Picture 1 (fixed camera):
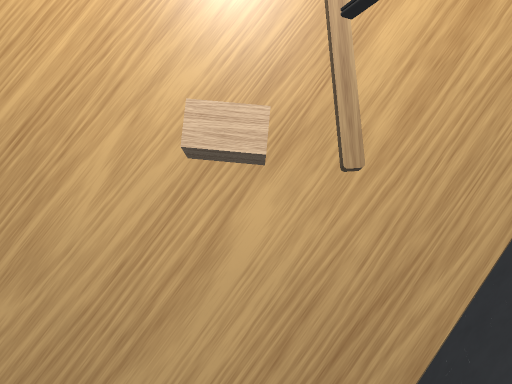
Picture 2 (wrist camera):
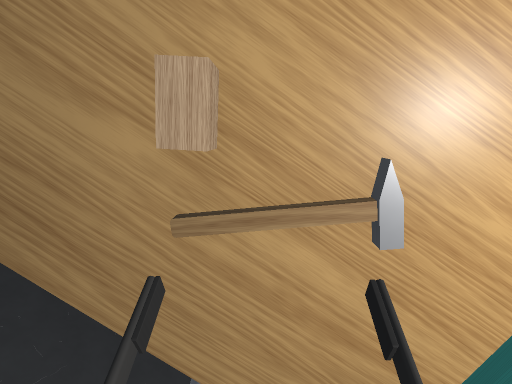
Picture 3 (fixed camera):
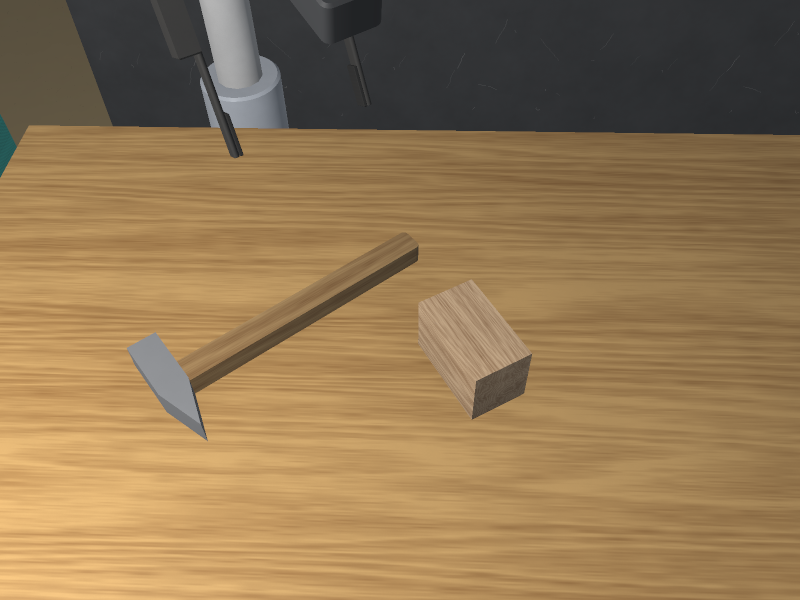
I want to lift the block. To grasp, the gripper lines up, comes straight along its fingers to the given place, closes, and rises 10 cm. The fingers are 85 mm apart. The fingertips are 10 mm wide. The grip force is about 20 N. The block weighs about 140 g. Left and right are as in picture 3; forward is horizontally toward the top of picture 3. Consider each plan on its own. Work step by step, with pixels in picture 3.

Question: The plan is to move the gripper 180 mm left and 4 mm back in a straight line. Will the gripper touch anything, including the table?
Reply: Path of the gripper's tip: [302, 129] to [16, 136]
Height above the table: 220 mm to 220 mm
Nothing is in the way.
Answer: No.

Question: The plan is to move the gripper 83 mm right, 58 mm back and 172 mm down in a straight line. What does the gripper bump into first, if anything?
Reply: Path of the gripper's tip: [302, 129] to [433, 361]
Height above the table: 220 mm to 48 mm
After 189 mm, a finger hits the block at [474, 321].
Answer: The block
